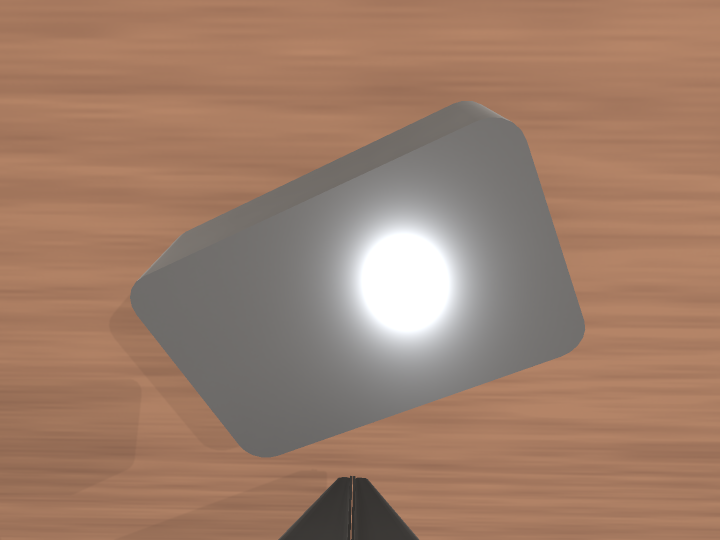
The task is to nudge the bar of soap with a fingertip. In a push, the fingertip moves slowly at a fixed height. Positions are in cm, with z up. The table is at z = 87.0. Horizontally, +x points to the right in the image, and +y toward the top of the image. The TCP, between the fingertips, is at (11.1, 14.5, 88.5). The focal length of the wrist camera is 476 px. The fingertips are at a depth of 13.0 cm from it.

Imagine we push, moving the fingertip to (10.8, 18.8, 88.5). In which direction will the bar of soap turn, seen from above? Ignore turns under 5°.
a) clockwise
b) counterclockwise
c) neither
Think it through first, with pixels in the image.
The push goes from (352, 484) to (337, 354).
In the image, it goes mostly up.
The center of mass is at (360, 290). Projected to the push's height, it's at (360, 297).
The push's line passes left of the center of mass.
Pushing up, left of the center of mass, turns it clockwise.
Answer: a
